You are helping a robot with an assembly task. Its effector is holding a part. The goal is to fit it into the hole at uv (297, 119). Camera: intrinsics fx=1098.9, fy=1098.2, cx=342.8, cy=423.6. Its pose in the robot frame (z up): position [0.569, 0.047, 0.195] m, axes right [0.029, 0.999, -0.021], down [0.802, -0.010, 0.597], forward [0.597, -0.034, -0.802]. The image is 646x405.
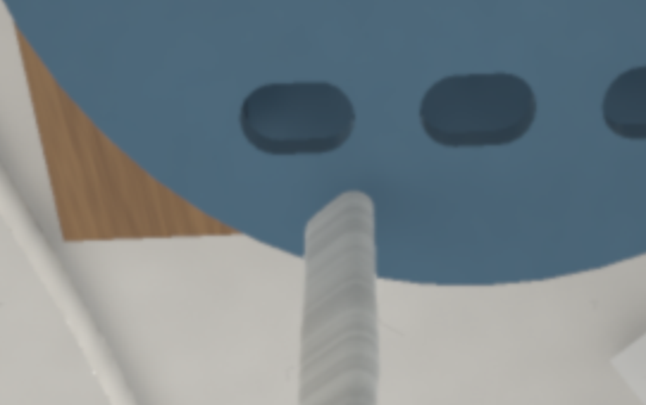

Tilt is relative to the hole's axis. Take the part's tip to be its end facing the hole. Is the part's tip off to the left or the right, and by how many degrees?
The left, 2°
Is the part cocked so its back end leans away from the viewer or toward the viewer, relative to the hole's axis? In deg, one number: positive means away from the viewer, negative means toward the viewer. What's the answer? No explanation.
3
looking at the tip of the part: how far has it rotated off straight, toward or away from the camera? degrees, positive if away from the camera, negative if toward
-3°
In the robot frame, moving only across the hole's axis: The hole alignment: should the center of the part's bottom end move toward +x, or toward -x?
-x
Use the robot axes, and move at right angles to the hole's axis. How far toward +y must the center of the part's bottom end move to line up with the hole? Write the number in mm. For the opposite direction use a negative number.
-6.8
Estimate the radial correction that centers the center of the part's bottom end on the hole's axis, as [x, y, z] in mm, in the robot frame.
[-16.0, -6.8, 0.0]
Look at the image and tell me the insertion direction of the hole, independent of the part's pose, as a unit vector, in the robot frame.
[0.00, 0.00, -1.00]
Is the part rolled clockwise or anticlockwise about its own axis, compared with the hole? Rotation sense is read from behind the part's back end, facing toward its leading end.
Anticlockwise
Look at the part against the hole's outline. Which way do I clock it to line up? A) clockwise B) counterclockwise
A
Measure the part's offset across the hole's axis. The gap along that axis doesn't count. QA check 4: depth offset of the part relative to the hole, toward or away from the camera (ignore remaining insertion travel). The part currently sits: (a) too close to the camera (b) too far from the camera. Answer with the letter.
b
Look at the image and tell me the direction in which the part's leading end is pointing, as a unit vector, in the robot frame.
[-0.06, -0.02, -1.00]
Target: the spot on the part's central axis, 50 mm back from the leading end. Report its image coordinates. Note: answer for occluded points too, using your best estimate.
(338, 379)
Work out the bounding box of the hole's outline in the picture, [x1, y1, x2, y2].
[240, 81, 354, 154]
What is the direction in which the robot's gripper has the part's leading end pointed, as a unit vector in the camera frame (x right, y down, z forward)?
[0.00, -0.64, 0.76]
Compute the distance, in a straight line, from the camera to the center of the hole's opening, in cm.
19.8 cm
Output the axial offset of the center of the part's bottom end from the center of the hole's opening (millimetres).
2.3 mm
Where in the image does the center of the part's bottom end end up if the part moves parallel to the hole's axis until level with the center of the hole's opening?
(339, 203)
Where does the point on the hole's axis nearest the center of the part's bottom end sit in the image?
(296, 124)
